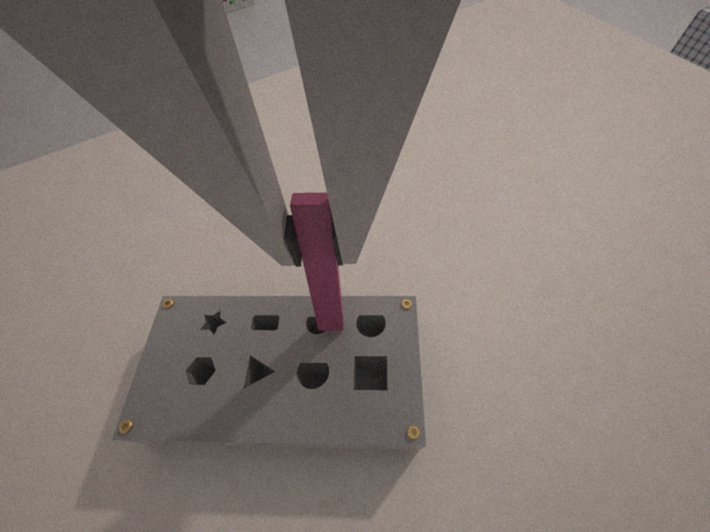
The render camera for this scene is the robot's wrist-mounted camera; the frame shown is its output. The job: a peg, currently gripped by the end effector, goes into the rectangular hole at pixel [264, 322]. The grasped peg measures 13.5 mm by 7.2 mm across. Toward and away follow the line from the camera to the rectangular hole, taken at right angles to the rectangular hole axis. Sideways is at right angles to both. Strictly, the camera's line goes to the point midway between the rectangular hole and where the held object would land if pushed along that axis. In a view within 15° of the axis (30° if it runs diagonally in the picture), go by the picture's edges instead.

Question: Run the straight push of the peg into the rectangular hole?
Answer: Not yet. Swing the peg's tail end 5° left and 4° toward the camera, pivoting on its bottom. Shift the peg 30 mm left and 21 mm away from the camera. Then push it straight in.

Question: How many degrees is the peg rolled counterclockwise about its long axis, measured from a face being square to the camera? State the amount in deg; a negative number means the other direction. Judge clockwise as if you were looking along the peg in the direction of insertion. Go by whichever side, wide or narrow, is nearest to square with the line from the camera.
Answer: -11
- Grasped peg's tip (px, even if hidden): (331, 325)
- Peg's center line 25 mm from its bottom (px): (327, 300)
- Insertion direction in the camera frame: [0.04, 0.51, 0.86]
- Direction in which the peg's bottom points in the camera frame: [0.01, 0.61, 0.79]
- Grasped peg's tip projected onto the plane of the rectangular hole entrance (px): (331, 325)
